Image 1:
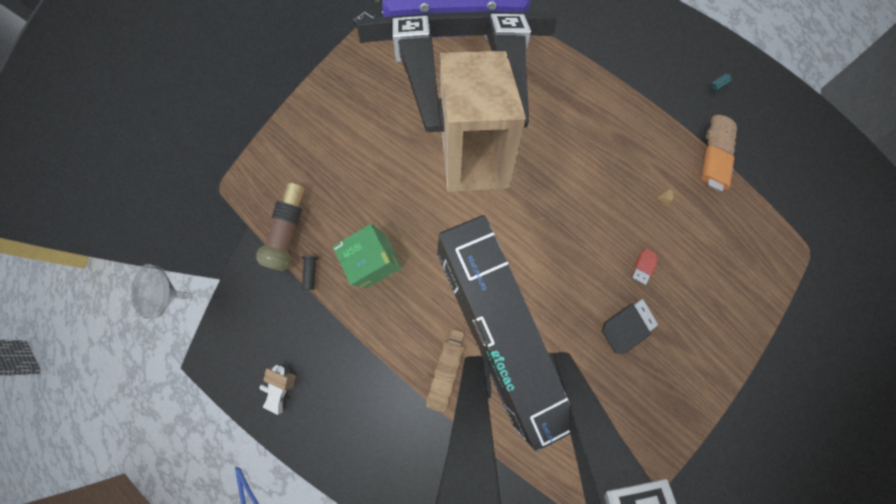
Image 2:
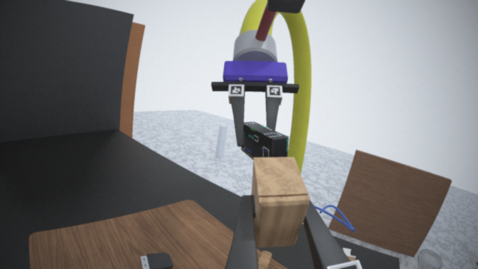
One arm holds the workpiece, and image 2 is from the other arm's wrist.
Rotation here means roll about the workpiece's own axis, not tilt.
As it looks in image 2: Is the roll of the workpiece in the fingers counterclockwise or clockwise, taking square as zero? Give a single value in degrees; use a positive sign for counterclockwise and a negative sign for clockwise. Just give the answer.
2
